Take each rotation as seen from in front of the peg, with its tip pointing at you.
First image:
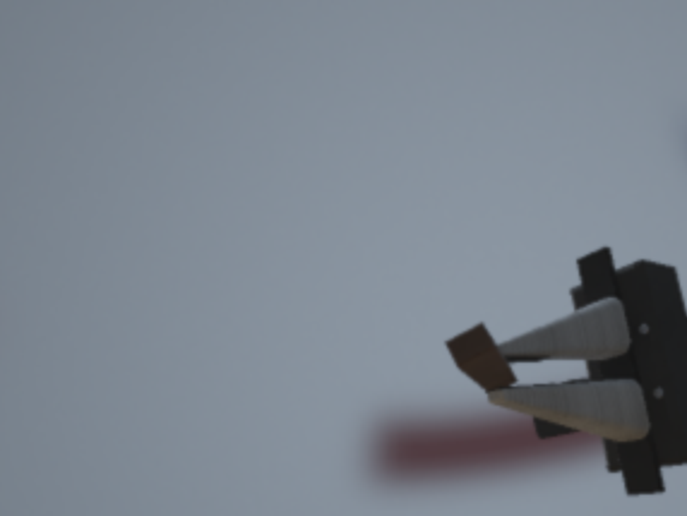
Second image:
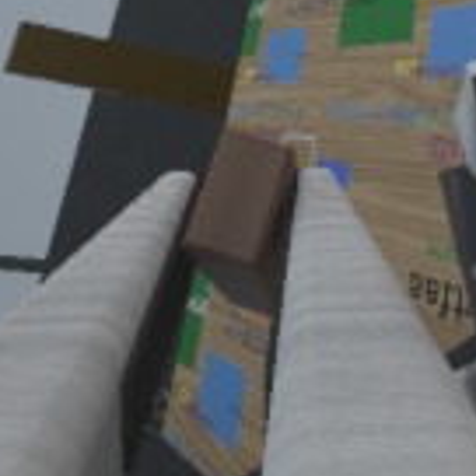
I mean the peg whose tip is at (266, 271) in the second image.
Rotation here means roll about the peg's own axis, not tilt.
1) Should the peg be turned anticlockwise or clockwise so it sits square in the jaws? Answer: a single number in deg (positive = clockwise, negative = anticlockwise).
17

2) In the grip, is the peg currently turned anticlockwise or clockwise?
anticlockwise
